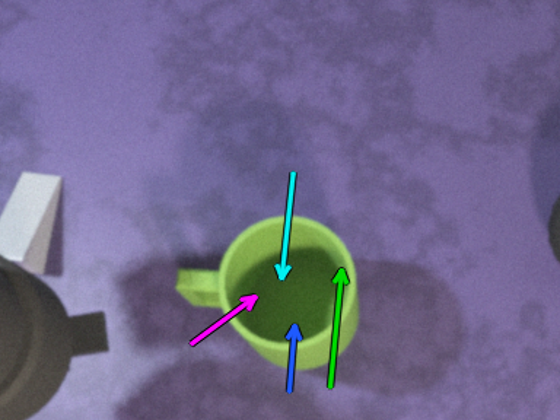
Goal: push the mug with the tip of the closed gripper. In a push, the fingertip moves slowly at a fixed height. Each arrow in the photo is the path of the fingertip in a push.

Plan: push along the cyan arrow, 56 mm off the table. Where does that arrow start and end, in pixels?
From (293, 173) to (281, 278)

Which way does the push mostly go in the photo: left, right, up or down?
down

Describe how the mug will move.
It slides along with almost no turn.
